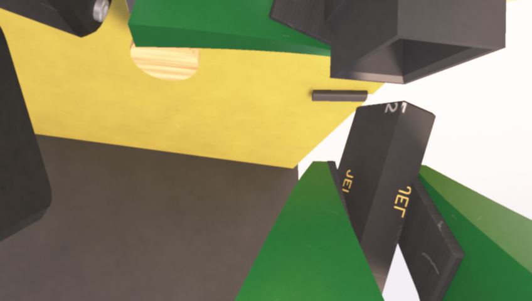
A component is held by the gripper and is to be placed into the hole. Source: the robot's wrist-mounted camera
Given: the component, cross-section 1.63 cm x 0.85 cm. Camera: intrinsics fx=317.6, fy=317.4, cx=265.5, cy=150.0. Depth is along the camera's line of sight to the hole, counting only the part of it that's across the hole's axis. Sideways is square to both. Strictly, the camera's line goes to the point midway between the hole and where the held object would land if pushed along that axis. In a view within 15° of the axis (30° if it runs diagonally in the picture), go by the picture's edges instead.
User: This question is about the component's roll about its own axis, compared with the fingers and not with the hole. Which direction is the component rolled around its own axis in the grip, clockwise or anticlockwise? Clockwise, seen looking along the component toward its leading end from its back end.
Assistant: Clockwise
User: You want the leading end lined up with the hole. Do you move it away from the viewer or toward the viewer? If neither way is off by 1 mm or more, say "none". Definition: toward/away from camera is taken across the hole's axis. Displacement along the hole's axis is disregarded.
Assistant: Toward
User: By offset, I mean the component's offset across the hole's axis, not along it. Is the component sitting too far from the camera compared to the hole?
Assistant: Yes
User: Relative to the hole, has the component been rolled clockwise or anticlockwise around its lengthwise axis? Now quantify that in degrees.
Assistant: 7° clockwise
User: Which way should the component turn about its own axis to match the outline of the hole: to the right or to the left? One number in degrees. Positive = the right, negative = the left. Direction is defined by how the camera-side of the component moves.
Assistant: -7
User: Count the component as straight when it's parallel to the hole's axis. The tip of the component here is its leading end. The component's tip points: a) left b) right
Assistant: b
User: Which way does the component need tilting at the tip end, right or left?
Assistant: Left
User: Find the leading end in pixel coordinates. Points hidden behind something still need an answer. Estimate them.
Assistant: (393, 108)
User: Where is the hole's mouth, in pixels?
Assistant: (402, 65)
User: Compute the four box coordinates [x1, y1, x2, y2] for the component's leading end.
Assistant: [360, 100, 432, 115]
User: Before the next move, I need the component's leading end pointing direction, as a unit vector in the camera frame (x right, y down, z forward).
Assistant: [0.30, -0.95, 0.03]
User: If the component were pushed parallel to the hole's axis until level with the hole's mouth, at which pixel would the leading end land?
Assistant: (394, 68)
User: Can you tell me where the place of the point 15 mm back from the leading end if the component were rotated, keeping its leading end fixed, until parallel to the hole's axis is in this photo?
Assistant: (391, 175)
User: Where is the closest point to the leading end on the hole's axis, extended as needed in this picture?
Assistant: (401, 107)
